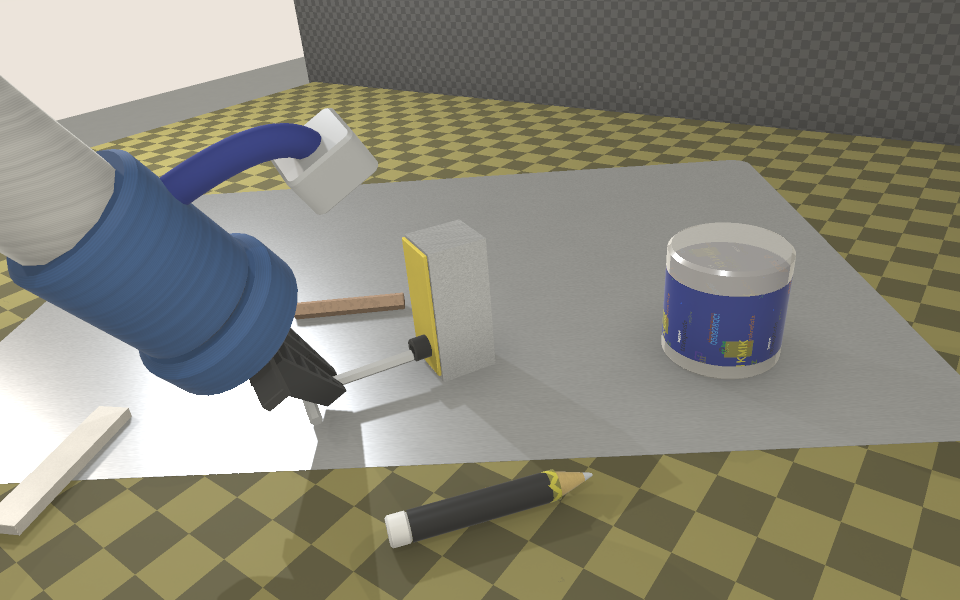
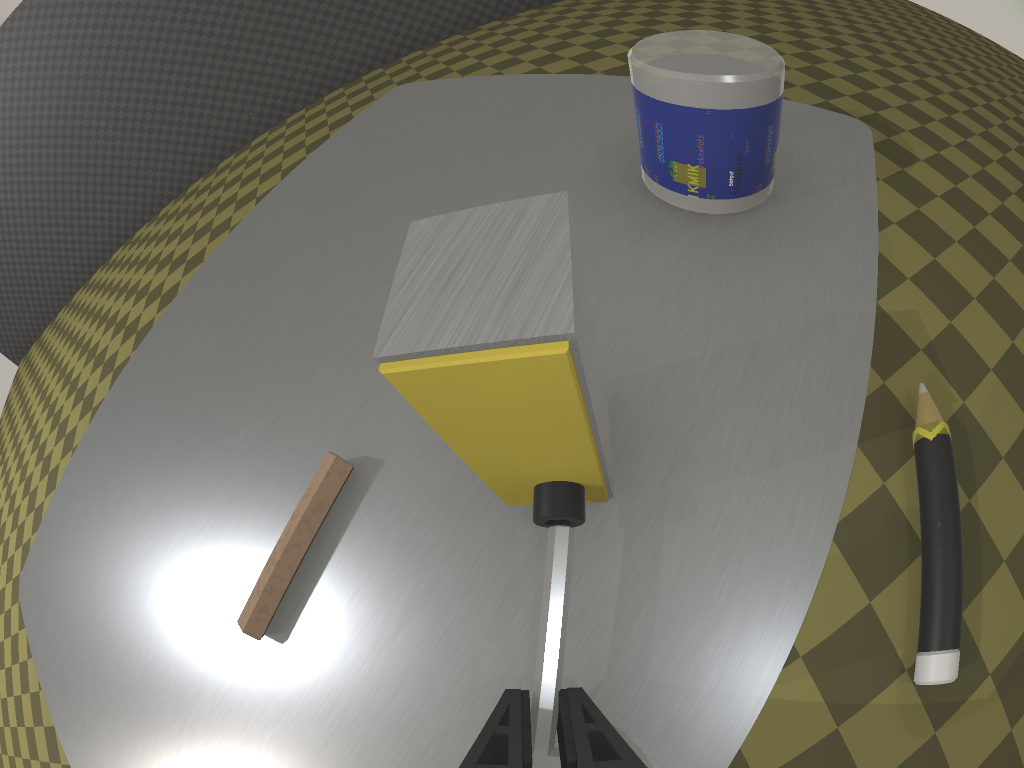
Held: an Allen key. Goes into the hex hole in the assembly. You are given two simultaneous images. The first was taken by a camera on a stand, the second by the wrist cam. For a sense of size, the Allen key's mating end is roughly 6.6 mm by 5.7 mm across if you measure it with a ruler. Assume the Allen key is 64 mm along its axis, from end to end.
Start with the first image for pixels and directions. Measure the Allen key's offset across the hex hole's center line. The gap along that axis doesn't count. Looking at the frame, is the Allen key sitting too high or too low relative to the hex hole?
Too low

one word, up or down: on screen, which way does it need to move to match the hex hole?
up

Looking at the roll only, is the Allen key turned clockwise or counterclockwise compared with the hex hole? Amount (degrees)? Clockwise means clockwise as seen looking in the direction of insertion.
Clockwise, 15 degrees

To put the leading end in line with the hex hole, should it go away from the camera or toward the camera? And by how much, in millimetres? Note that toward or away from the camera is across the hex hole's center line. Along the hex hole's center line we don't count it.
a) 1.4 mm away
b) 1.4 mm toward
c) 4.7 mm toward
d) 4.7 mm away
b

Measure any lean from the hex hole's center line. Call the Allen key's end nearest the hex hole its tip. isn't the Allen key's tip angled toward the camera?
yes

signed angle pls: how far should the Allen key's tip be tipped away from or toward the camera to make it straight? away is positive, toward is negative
+5°
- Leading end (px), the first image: (412, 355)
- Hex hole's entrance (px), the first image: (412, 350)
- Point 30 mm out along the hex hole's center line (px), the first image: (361, 367)
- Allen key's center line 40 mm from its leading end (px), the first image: (343, 378)
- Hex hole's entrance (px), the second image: (559, 523)
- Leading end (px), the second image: (561, 527)
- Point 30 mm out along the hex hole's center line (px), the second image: (556, 643)
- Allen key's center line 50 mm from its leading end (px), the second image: (543, 720)
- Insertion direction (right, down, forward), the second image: [0.04, -0.86, 0.51]
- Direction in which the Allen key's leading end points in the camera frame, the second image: [0.10, -0.89, 0.45]
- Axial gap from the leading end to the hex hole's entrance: 0.4 mm
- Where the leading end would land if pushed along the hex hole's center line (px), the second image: (561, 525)
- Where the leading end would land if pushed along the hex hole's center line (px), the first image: (413, 354)

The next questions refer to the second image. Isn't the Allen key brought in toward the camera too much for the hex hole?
No

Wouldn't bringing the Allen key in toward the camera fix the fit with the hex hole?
Yes
